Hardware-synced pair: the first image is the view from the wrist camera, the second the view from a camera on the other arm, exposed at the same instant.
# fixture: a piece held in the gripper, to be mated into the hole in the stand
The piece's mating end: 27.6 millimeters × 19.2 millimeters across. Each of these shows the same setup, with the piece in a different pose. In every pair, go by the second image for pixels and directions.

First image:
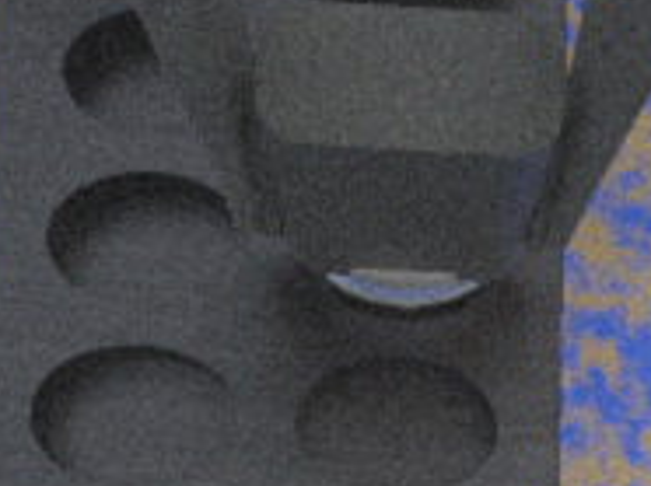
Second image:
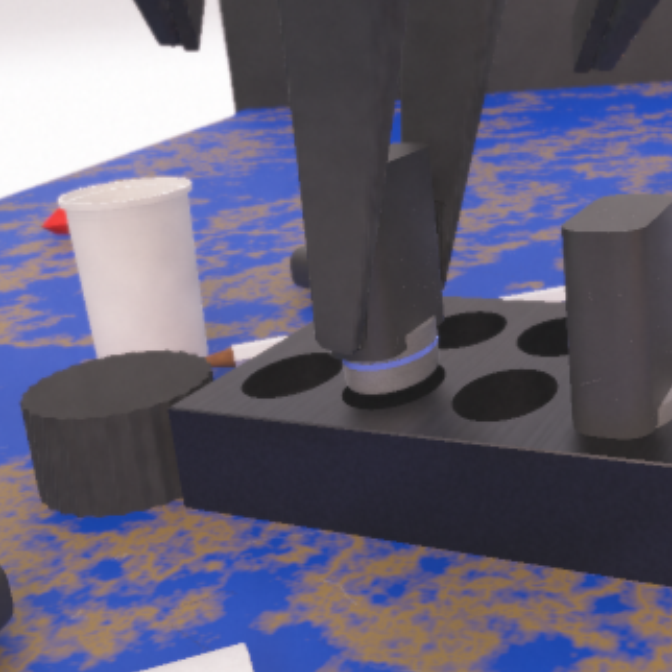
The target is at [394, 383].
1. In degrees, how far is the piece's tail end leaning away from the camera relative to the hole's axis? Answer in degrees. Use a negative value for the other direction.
0
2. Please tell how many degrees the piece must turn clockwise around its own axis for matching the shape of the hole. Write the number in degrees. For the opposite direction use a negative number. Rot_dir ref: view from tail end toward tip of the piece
0
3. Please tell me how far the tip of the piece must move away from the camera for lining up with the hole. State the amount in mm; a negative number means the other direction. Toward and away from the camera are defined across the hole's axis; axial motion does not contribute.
0.0
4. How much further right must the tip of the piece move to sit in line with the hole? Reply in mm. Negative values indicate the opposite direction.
0.0
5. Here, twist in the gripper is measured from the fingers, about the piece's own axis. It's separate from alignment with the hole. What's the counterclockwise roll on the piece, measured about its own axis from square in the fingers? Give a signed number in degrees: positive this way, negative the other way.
0
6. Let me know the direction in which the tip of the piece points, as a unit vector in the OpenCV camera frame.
[0.09, 0.96, 0.27]

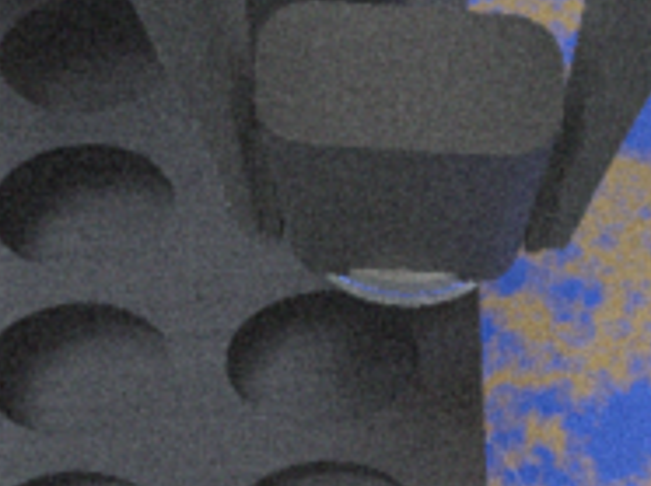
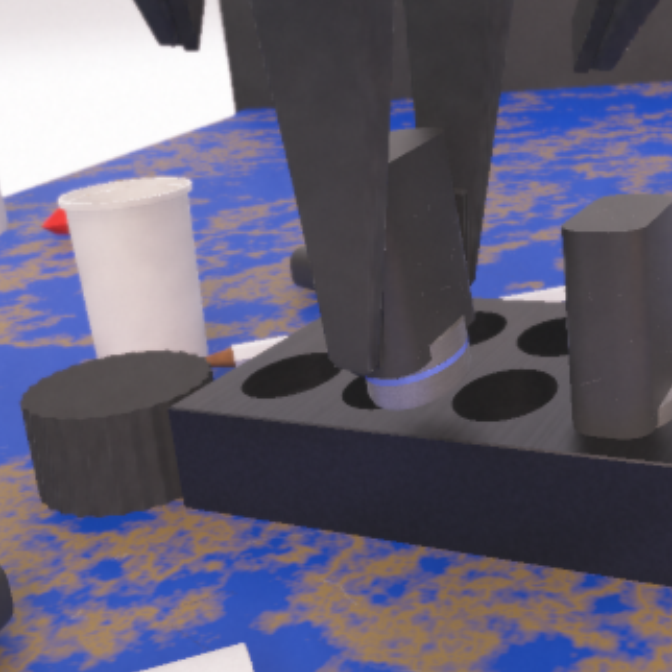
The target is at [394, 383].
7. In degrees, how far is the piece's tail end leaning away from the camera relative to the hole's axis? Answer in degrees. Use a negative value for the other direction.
-4
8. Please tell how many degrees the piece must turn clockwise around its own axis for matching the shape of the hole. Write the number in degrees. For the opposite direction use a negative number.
-4
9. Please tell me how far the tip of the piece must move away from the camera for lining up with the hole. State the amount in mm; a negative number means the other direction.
18.8
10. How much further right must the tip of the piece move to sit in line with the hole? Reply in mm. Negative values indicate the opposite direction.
-6.0
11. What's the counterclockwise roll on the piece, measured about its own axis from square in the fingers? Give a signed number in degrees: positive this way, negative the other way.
0
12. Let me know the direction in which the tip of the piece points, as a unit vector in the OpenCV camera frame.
[0.17, 0.93, 0.34]

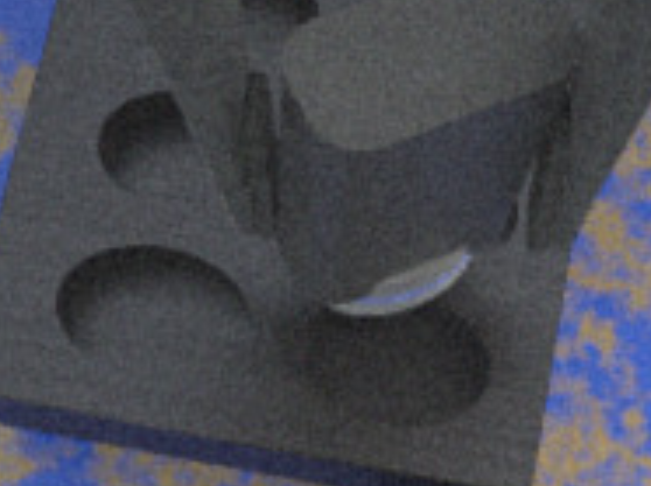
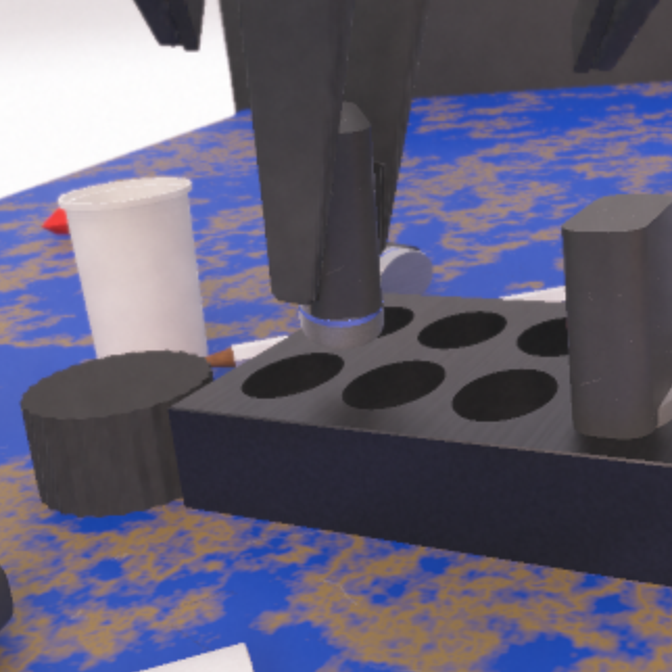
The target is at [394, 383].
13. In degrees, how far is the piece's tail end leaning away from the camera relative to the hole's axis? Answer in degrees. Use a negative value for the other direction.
-6
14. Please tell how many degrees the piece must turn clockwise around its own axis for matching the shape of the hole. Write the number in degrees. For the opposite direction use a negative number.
37
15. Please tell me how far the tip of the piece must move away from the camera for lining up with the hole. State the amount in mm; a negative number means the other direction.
-11.1
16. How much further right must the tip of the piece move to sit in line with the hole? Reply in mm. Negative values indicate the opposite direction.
10.3
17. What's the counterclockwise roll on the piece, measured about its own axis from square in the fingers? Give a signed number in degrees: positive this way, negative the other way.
29
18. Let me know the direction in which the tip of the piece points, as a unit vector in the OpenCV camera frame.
[0.04, 0.93, 0.36]
